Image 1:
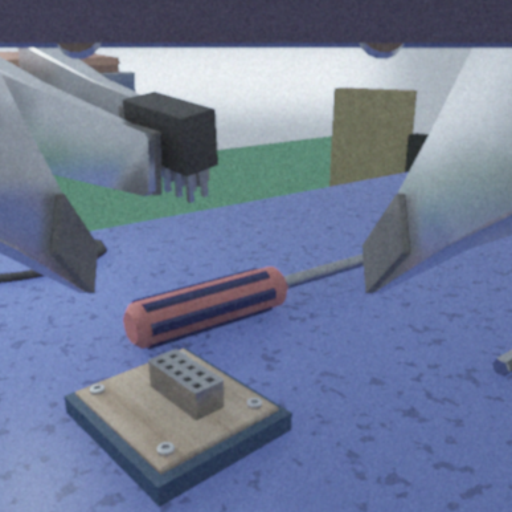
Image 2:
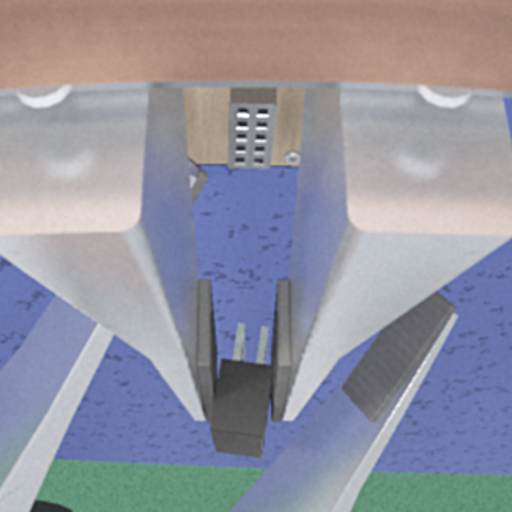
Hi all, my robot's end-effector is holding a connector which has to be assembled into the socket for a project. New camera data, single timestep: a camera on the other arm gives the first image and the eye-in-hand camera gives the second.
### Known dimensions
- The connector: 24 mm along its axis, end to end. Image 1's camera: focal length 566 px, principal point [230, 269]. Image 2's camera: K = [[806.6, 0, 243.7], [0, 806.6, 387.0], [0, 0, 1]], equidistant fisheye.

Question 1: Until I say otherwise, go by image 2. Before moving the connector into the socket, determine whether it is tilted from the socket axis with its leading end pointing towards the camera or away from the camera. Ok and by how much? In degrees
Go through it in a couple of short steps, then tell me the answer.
If it were straight, the connector would be seen about 64° from end-on
It's seen about 72° from end-on
Its tail end leans 72 - 64 = 8° away from the camera, so its leading end points towards the camera
So: 8 degrees towards

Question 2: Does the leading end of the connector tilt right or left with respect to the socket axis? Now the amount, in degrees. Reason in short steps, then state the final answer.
Leading end at [253, 340]
20 mm back along its center line: [240, 425]
If it were straight, that would be at [254, 423]
The difference has a component of 13.8 px left
At about 4.55 px/mm, that's 13.8 / 4.55 = 3.0 mm
Its tail end leans asin(3.0 / 20) = 9° that way, so its leading end points right
So: 9 degrees right

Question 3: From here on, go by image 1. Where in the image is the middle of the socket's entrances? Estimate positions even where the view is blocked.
[184, 369]

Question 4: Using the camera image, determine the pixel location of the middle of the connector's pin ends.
[175, 188]

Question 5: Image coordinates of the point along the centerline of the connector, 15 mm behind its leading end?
[170, 138]

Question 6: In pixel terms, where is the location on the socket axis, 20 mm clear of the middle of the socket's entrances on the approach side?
[181, 314]

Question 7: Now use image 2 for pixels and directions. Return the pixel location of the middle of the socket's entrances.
[251, 137]

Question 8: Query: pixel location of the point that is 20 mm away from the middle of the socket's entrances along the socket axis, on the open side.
[251, 198]

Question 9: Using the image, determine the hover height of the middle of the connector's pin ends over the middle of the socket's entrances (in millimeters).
59.9

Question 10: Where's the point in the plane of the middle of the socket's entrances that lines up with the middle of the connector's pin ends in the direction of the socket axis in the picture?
[251, 137]

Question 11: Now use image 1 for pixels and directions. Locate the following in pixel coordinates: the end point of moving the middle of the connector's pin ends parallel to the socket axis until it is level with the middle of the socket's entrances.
[184, 369]
